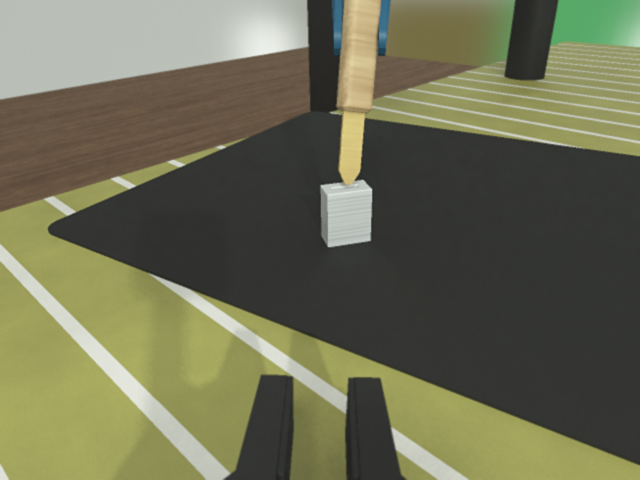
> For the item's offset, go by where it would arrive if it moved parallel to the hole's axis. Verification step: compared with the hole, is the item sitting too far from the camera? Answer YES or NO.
NO
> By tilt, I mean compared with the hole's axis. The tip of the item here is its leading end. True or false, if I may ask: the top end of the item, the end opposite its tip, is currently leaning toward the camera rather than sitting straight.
False
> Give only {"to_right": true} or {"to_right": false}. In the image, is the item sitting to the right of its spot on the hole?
{"to_right": true}
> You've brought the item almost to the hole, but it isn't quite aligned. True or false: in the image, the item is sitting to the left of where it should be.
False
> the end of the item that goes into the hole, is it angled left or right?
left
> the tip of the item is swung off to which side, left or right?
left
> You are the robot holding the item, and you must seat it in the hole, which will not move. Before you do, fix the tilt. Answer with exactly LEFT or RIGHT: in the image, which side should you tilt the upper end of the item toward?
LEFT
